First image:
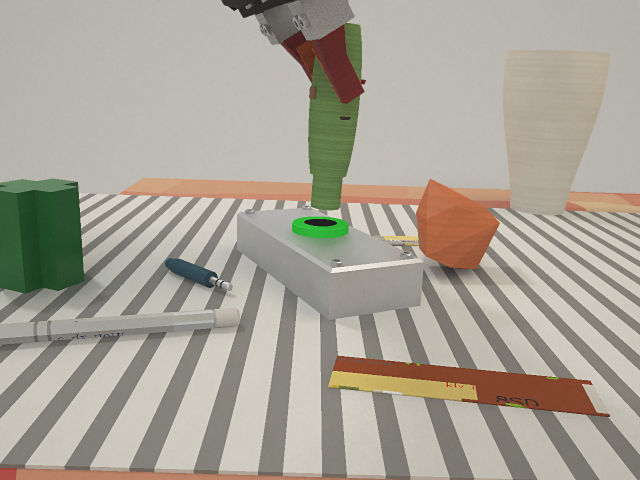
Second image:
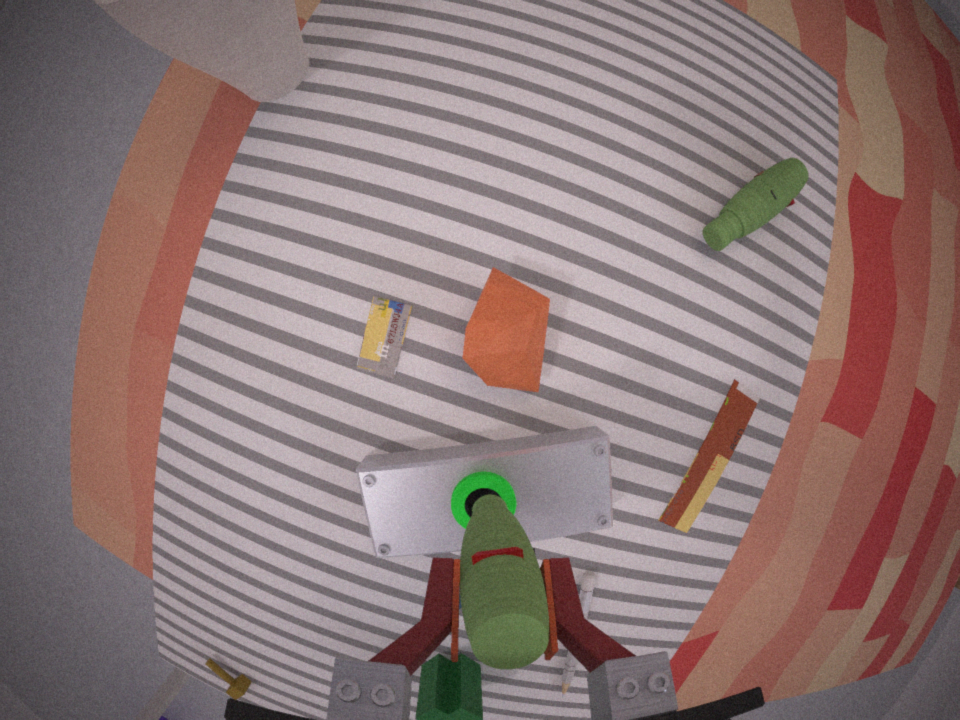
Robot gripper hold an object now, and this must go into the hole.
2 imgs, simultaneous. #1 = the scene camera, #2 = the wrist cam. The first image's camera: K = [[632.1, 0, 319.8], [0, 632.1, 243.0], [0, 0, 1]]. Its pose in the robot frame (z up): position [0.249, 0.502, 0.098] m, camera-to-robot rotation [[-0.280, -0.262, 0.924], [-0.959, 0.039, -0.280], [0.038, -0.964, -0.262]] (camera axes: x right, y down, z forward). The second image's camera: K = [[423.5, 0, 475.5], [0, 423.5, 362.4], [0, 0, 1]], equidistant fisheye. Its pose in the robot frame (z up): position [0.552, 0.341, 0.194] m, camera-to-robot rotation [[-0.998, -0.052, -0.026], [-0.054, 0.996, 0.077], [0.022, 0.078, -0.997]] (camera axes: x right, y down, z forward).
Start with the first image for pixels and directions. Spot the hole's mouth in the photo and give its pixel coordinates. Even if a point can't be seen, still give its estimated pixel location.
(320, 222)
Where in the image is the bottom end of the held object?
(325, 207)
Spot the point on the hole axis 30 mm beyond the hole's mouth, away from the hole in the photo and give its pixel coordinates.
(322, 162)
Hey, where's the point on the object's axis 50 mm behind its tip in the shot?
(334, 103)
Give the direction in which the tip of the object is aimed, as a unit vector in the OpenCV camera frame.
[-0.09, 0.97, 0.25]
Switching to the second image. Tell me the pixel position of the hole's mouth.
(483, 505)
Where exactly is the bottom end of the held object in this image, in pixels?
(489, 510)
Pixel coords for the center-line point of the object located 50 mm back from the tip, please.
(498, 570)
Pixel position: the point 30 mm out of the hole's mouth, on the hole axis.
(487, 538)
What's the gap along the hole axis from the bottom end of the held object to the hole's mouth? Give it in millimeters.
8.1 mm
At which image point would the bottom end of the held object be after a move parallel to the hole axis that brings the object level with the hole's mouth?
(488, 502)
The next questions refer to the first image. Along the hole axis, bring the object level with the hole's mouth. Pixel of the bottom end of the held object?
(324, 223)
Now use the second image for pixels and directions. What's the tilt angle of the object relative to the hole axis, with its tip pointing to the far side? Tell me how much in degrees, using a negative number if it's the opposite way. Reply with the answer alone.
3
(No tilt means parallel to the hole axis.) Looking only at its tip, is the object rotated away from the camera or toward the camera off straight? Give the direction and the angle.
Away from the camera, 3°
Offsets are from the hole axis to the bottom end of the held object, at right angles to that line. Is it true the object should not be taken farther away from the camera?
No
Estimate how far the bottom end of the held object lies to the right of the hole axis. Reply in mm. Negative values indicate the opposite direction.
2.3
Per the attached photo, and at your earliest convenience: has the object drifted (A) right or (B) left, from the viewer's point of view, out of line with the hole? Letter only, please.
A
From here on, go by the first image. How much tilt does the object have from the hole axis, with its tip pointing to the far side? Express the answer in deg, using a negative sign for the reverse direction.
-1
